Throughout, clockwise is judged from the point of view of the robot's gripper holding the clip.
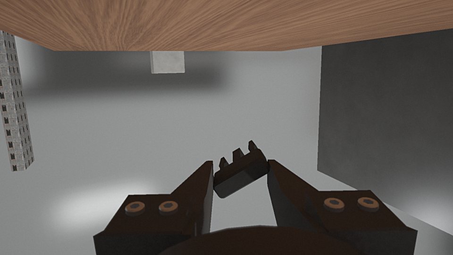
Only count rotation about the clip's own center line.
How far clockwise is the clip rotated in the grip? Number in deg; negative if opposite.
-31

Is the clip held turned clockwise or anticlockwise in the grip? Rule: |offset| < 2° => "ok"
Anticlockwise
